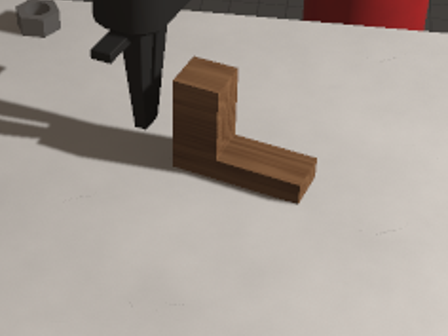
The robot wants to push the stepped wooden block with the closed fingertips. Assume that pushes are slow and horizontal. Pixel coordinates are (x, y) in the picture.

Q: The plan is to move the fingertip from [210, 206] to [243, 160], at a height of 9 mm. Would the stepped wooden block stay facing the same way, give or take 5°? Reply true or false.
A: false
